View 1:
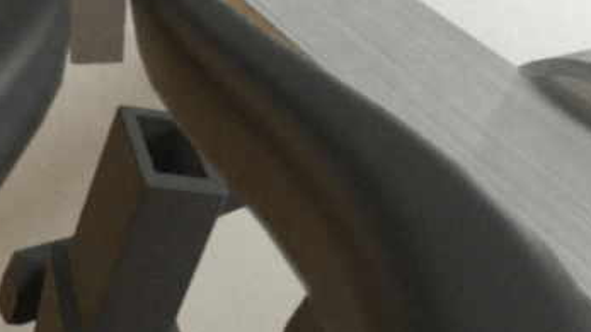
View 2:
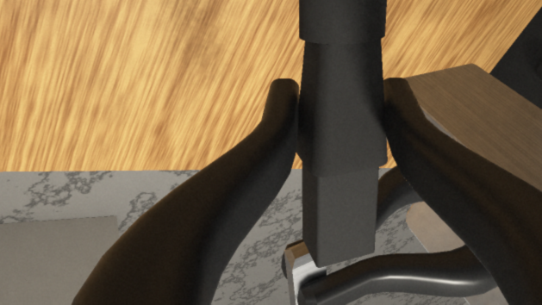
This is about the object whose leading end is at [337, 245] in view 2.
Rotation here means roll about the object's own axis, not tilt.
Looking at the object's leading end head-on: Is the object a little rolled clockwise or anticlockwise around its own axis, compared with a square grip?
clockwise

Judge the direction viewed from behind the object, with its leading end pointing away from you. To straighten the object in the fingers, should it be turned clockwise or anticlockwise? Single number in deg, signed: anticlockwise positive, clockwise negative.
-21

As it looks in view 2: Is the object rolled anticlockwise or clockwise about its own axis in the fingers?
anticlockwise

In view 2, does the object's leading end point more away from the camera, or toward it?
away

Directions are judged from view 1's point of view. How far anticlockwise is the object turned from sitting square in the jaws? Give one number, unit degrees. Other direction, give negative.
-21
